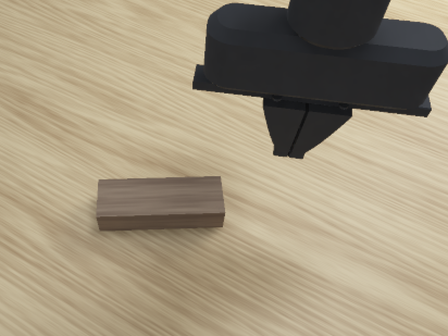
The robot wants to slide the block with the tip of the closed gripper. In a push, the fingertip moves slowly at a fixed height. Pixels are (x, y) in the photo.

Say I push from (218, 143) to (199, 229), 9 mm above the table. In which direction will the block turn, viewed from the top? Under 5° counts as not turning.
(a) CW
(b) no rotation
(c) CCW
a
